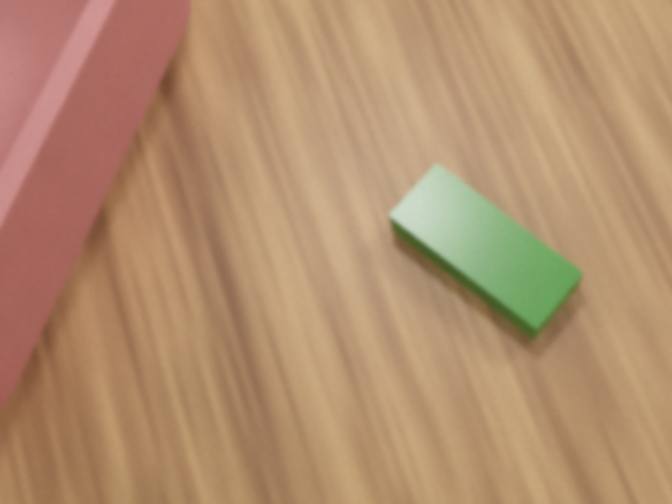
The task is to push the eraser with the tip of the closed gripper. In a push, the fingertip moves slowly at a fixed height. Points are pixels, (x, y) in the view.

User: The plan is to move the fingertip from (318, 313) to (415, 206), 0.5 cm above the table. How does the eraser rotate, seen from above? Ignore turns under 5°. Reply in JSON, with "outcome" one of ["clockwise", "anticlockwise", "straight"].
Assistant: {"outcome": "clockwise"}
